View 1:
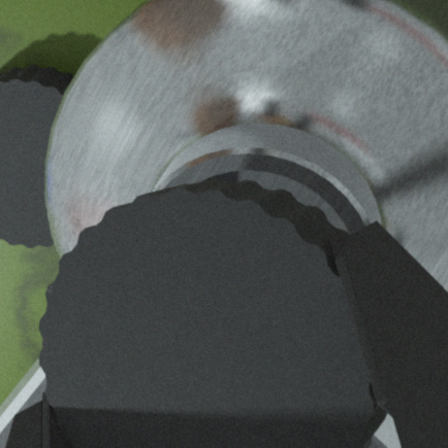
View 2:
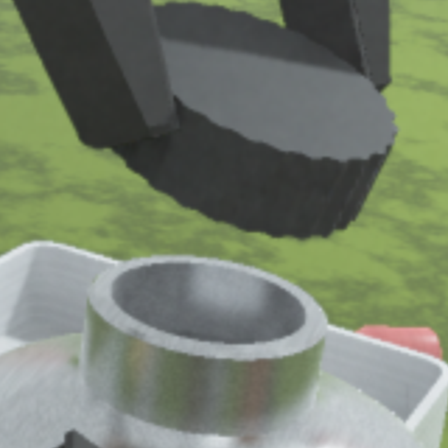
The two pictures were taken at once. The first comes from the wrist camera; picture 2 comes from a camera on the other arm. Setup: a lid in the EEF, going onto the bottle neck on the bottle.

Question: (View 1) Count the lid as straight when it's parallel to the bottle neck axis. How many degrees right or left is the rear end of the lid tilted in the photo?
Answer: 14.1° left.
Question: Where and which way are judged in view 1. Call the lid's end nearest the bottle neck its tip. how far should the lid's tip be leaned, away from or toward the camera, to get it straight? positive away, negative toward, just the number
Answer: -10.9°
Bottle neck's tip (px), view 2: (208, 300)
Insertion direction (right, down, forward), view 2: [-0.11, 0.96, 0.26]
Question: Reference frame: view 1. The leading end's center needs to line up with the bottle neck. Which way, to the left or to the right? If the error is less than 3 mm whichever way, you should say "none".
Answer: none
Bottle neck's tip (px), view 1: (252, 265)
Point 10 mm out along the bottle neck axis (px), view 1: (244, 293)
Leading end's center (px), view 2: (228, 151)
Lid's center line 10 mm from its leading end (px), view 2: (252, 97)
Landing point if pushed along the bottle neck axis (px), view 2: (207, 300)
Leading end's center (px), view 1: (230, 339)
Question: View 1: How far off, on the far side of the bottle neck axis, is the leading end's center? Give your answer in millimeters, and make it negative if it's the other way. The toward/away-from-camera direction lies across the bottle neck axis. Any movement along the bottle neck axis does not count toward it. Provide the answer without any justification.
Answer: -0.1
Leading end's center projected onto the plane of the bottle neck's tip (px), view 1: (253, 264)
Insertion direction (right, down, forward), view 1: [0.30, -0.31, 0.90]
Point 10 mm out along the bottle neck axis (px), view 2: (216, 241)
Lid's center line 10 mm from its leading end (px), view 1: (204, 356)
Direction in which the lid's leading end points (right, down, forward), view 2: [-0.32, 0.83, 0.45]
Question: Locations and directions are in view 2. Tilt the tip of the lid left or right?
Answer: Right
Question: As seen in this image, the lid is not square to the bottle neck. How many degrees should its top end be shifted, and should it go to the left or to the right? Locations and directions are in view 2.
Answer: 14.3 degrees, to the left
